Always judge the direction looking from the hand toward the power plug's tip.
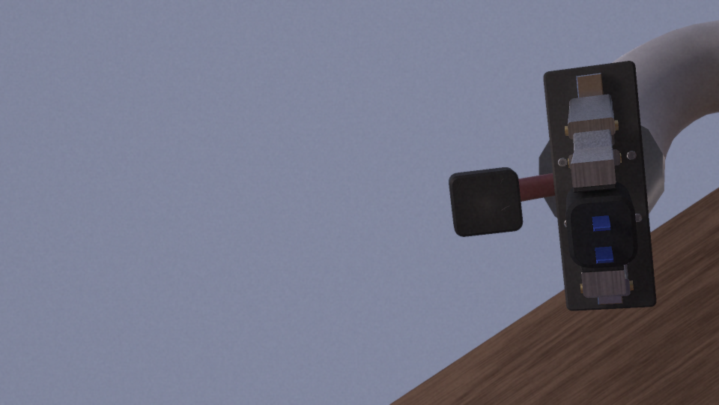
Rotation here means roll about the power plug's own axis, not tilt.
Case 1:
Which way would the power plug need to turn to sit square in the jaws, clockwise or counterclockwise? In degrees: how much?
0 degrees
